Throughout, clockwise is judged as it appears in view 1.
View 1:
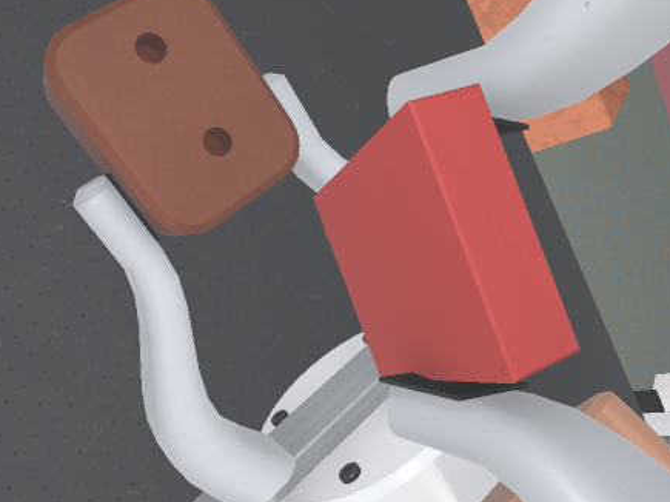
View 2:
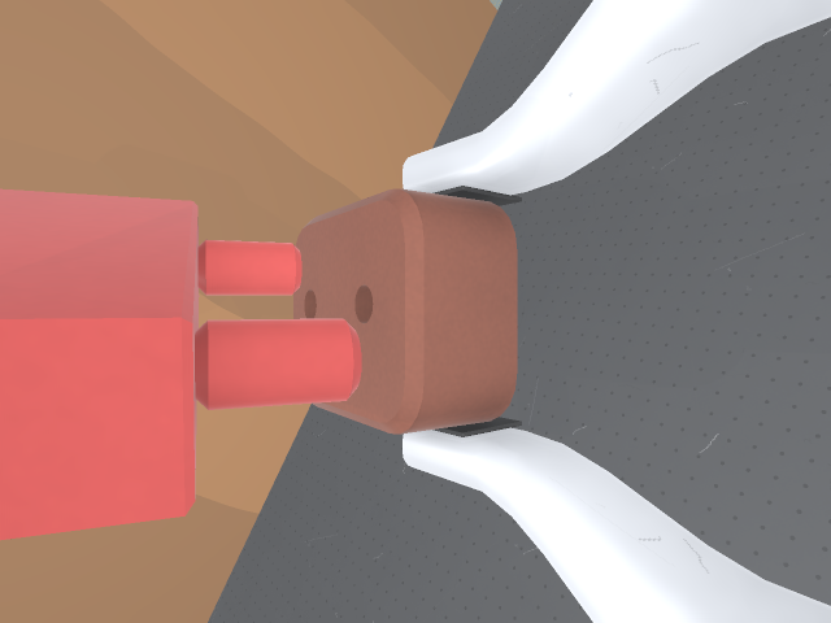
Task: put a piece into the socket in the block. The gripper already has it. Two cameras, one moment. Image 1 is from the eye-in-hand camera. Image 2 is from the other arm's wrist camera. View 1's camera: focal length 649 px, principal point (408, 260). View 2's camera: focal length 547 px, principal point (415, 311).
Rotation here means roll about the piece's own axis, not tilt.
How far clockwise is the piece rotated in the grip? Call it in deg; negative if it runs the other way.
-19
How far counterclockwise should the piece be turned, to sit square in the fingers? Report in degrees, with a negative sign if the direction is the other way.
-19
